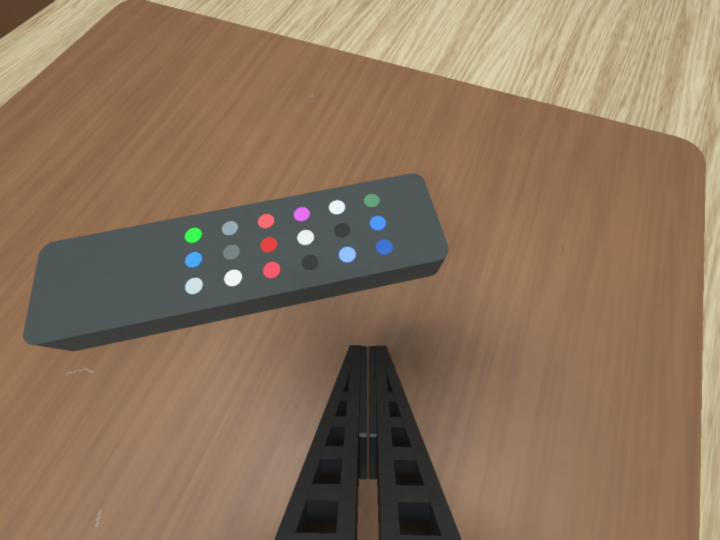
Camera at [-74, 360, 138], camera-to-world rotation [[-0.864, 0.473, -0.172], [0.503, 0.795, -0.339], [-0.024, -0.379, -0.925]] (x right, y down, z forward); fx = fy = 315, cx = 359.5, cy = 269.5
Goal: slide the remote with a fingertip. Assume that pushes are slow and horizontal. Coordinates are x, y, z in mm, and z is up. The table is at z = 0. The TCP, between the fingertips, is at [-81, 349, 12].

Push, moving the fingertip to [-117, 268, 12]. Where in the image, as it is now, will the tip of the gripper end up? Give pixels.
[348, 177]

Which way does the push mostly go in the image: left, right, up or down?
up

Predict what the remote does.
It slides, and turns counterclockwise by about 35° (seen from above).
